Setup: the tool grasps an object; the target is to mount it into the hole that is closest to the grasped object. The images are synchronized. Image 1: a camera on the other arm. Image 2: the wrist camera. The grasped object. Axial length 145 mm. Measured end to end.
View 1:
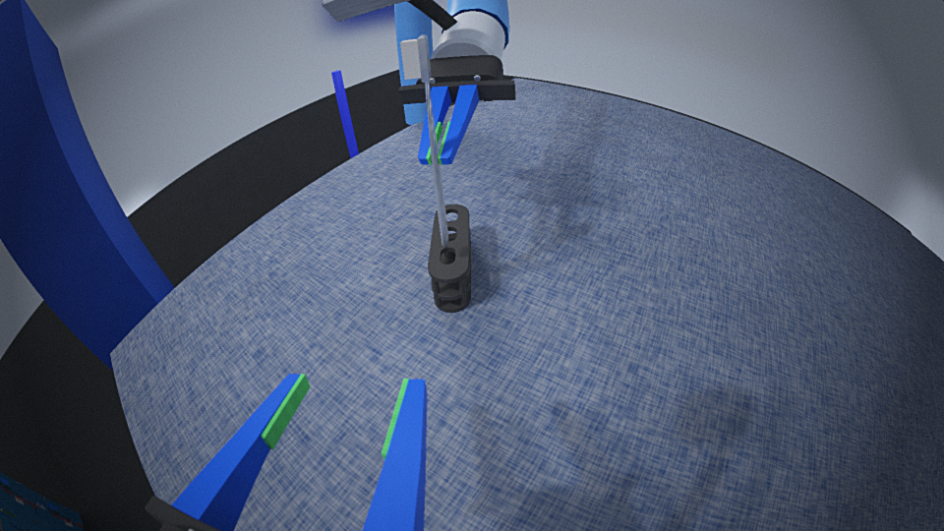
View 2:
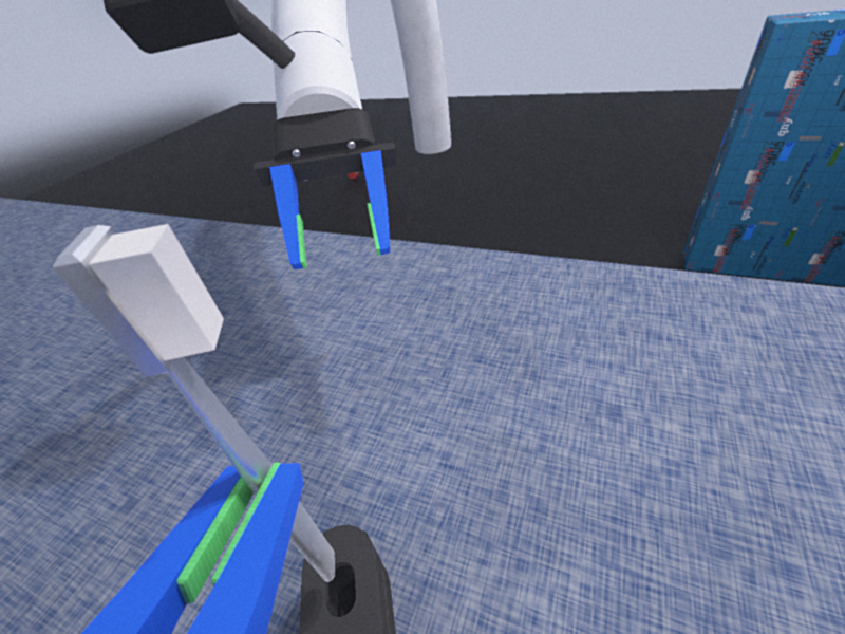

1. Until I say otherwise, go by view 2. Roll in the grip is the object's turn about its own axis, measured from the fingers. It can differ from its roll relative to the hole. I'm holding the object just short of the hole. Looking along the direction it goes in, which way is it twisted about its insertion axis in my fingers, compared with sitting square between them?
Counterclockwise

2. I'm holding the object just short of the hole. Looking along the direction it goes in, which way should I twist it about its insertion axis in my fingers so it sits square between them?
Clockwise

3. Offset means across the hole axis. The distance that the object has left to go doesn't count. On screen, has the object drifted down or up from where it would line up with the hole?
Up

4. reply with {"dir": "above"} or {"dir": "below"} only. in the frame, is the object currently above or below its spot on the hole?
{"dir": "above"}

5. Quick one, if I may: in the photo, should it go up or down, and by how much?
Down, 3.2 mm

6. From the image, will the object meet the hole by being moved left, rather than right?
No

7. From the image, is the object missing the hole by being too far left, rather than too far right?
Yes
